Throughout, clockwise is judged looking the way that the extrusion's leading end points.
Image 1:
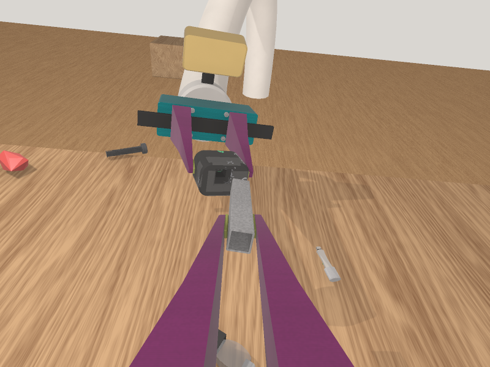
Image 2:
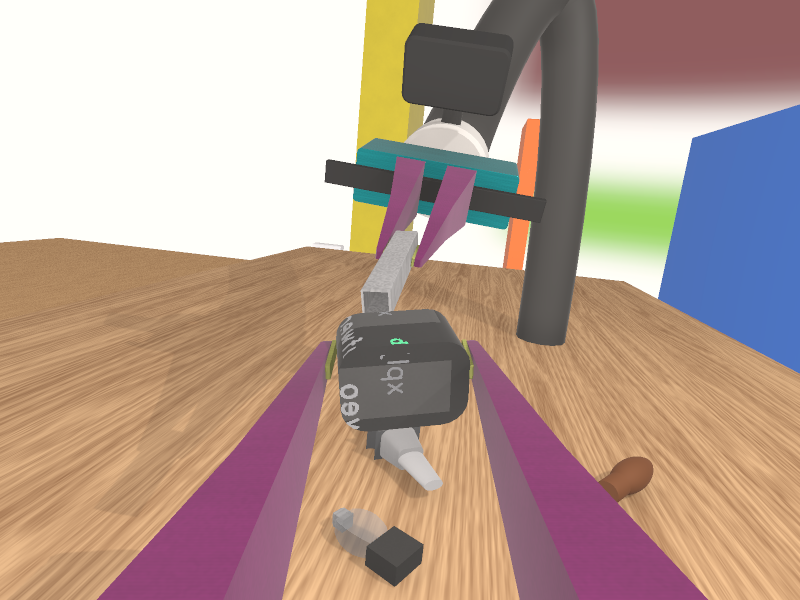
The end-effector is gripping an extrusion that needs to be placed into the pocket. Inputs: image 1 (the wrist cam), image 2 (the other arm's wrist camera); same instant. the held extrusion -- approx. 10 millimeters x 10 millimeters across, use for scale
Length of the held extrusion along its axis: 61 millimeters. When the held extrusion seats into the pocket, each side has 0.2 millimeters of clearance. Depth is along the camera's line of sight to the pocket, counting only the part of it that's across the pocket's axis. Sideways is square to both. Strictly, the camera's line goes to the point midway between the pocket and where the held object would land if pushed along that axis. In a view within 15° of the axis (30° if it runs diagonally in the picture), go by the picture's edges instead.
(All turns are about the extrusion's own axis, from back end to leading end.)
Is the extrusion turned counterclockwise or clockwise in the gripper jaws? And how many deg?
Clockwise, 10°
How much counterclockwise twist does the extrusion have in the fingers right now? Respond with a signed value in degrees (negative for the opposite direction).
-10
